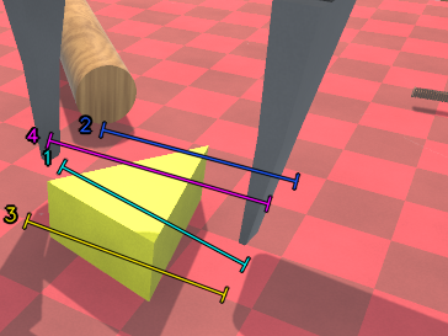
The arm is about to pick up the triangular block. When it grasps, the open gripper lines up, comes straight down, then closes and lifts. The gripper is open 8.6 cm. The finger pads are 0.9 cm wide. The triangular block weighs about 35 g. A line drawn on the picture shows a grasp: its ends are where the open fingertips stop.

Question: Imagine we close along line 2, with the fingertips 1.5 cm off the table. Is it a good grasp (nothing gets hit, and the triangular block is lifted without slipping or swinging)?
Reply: No
